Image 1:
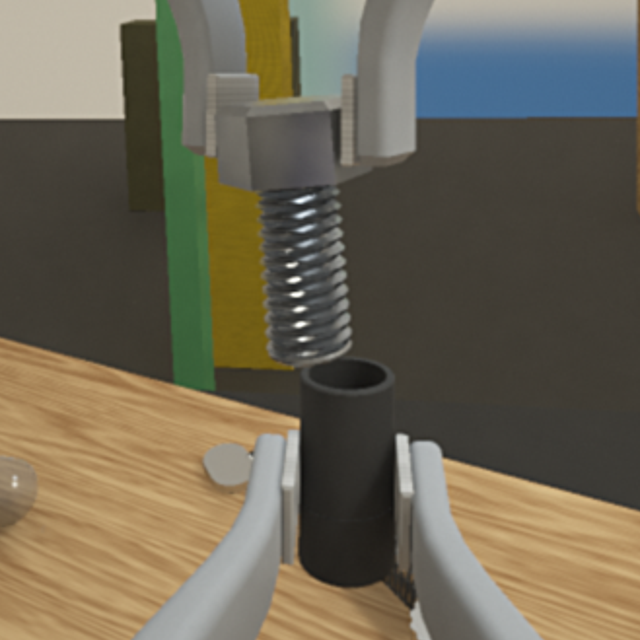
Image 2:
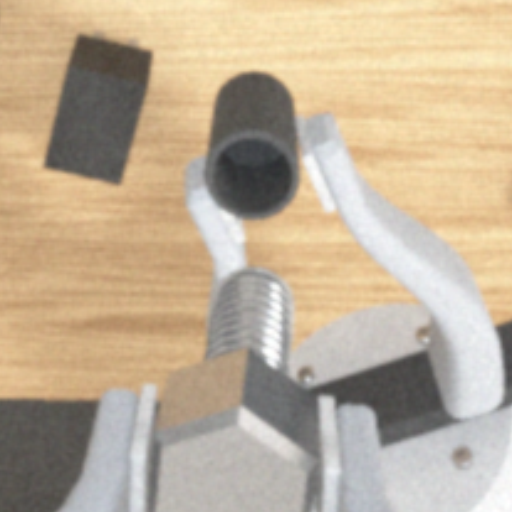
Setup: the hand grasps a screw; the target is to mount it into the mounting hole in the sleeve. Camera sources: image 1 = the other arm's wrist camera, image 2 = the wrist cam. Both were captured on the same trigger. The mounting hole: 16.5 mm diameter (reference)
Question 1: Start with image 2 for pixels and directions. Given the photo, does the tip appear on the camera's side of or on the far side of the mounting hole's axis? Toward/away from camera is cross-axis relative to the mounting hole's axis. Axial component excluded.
Far side
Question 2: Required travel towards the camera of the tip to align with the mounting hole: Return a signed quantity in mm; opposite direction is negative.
20.3
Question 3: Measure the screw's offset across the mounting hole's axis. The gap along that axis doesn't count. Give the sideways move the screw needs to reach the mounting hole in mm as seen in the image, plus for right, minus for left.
-1.1 mm
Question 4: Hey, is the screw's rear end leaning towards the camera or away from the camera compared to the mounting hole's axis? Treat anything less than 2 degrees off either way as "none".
Away
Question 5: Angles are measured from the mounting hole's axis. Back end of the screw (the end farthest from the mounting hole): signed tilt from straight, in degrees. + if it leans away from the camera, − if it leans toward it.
4°
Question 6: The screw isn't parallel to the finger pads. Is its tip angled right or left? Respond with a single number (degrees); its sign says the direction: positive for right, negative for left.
4
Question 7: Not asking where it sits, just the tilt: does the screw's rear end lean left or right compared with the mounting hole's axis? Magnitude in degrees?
4 degrees left
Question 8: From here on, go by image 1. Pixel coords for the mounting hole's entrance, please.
[347, 373]
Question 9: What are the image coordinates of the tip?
[310, 350]
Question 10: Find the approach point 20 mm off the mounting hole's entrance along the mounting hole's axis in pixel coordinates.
[347, 273]
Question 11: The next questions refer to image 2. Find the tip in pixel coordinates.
[255, 300]
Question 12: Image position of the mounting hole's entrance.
[252, 176]
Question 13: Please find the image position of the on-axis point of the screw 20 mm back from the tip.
[245, 373]
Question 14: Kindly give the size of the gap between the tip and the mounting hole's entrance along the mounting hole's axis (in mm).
11.0
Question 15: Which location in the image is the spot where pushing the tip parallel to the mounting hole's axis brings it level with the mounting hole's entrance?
[255, 269]
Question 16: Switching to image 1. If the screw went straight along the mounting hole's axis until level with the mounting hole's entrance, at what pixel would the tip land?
[309, 413]
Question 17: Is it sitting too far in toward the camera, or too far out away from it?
Too far in toward the camera
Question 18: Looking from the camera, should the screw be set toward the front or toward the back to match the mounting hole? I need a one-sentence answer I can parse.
It should be set toward the back.
